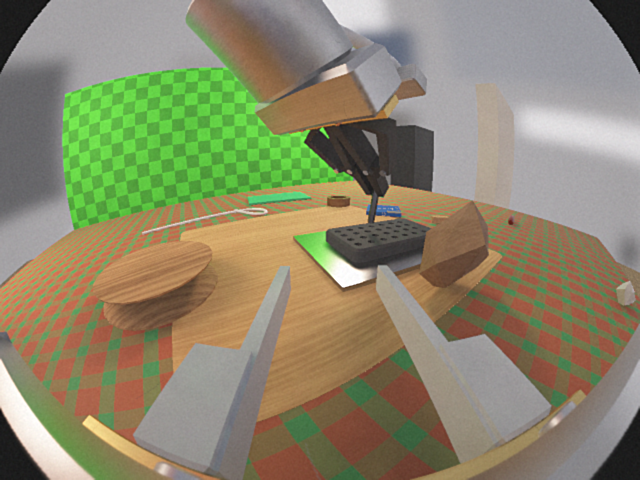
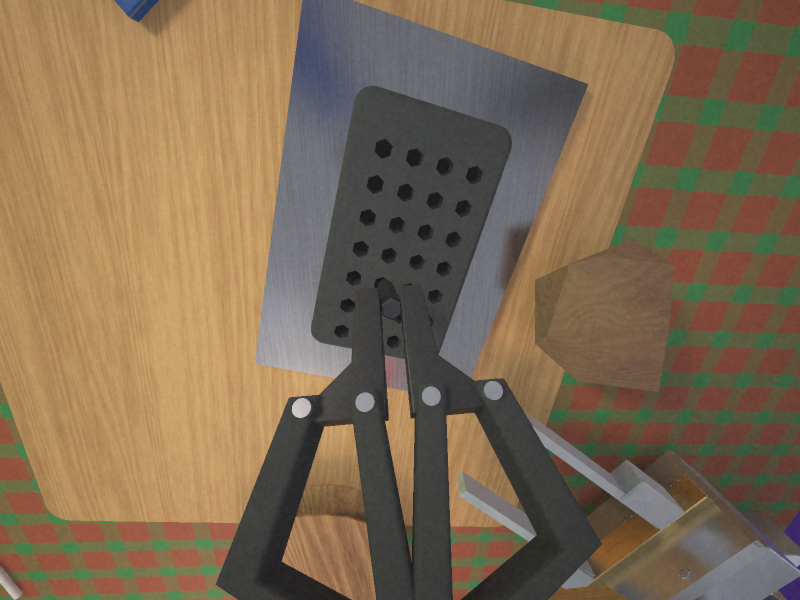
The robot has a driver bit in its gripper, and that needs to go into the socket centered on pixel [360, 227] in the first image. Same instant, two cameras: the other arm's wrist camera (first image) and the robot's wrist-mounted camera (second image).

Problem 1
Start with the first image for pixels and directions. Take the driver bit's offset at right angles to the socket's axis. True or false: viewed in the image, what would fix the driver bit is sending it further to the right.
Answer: False
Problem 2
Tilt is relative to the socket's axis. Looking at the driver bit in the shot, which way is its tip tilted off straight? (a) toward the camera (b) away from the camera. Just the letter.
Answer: a
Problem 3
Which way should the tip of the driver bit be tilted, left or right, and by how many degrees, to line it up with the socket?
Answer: Right, 8 degrees
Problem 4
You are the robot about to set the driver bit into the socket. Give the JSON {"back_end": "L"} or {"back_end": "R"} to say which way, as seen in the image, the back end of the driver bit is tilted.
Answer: {"back_end": "R"}
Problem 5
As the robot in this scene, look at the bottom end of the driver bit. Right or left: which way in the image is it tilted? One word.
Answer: left
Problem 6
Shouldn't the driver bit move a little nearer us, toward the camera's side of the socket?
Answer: No
